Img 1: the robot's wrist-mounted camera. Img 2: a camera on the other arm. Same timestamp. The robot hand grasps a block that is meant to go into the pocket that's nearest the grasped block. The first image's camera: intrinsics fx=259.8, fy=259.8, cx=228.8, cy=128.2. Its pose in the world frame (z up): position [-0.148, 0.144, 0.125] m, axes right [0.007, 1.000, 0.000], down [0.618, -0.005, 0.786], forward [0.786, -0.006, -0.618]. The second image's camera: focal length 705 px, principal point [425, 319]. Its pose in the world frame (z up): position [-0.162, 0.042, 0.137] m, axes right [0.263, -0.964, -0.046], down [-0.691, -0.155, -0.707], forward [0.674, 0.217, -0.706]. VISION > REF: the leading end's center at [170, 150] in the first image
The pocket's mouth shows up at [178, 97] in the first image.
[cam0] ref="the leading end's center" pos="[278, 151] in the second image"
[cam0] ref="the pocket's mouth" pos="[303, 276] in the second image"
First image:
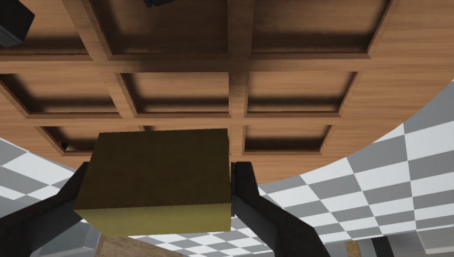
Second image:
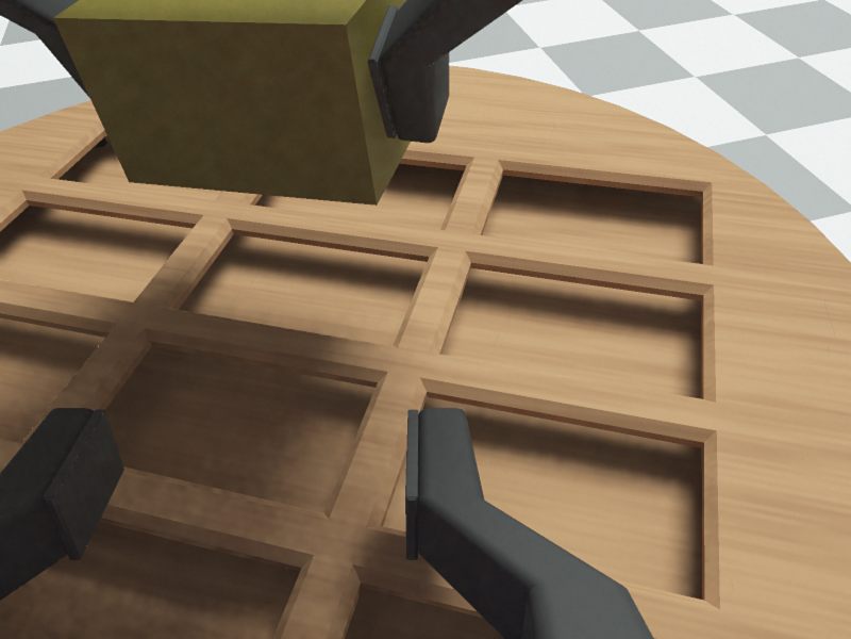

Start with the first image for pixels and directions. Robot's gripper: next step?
Tilt the block's tail end 2° left, pivoting on its leading end. Move the block 0.0014 m to the near side. Then guide it straight in.

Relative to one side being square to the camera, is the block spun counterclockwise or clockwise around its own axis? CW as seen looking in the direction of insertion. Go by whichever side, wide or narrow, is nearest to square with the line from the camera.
counterclockwise
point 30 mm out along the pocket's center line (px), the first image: [171, 139]
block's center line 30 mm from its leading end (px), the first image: [163, 208]
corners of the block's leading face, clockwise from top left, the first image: [99, 132], [227, 128], [227, 165], [122, 169]
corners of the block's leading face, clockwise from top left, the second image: [200, 107], [421, 121], [376, 205], [128, 182]
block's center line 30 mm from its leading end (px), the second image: [241, 15]
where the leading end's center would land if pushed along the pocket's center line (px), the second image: [305, 272]
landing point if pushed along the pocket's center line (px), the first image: [178, 99]

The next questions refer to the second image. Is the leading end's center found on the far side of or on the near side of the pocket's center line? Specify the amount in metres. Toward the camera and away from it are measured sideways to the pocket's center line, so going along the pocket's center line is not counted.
far side, 0.0012 m
